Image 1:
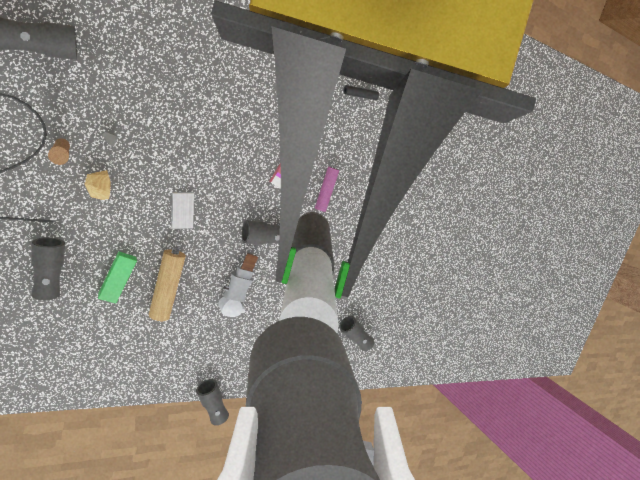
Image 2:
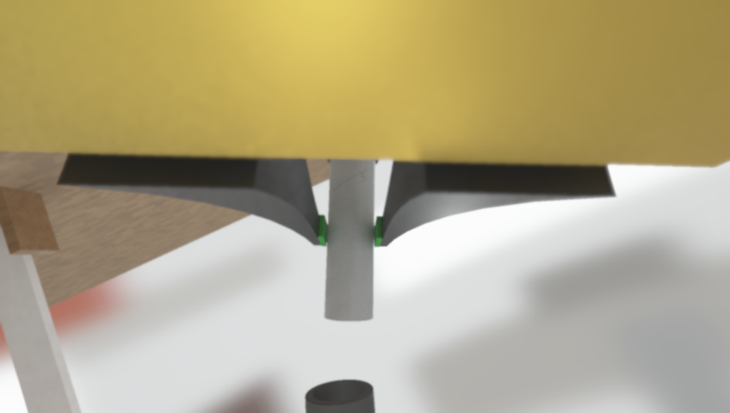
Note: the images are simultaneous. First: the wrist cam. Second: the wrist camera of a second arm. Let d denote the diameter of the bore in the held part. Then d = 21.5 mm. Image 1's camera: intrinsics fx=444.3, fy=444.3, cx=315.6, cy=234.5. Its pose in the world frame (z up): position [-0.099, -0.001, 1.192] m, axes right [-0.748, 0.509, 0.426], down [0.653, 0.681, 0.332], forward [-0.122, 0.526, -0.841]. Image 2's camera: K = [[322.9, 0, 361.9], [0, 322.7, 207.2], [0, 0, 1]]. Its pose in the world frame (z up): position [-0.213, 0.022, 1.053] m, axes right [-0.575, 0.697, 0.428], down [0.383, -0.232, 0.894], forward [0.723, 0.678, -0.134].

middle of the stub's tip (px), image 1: (308, 325)
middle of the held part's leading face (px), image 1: (298, 361)
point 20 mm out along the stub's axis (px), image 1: (307, 353)
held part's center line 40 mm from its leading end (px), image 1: (311, 465)
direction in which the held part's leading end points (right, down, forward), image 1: [-0.10, -0.23, 0.97]
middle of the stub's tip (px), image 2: (348, 317)
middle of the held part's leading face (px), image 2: (339, 390)
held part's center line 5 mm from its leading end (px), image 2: (340, 404)
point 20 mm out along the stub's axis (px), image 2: (347, 368)
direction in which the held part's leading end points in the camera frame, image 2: [-0.08, -0.98, 0.20]
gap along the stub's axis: 27.8 mm
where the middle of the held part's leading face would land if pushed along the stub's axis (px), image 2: (341, 317)
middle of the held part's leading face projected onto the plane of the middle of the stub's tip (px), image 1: (301, 320)
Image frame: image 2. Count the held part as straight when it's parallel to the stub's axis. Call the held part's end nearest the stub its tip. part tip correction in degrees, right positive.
6
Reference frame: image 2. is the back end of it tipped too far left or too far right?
right
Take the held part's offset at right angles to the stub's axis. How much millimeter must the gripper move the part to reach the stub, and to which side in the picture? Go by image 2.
2.9 mm to the right
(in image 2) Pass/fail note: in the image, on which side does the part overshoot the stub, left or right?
Left
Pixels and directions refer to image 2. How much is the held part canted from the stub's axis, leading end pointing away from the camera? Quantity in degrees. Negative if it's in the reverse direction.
2
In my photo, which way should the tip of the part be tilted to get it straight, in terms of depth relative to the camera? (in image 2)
Toward the camera
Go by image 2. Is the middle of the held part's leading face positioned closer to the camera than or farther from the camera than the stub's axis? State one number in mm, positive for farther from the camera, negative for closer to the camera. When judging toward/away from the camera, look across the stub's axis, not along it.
-1.1
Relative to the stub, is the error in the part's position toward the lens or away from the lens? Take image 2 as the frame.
Toward the lens
